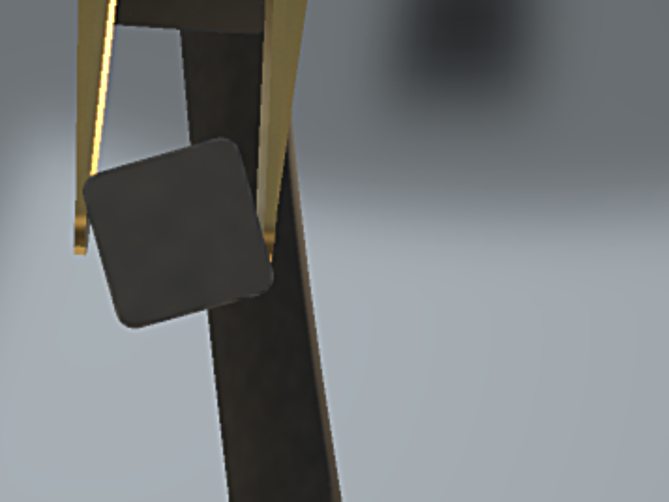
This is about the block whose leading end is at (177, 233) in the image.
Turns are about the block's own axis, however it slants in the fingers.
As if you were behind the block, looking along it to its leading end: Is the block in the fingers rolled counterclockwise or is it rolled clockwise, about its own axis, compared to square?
Clockwise
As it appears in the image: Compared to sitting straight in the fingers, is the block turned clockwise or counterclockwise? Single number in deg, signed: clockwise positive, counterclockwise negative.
-20.5
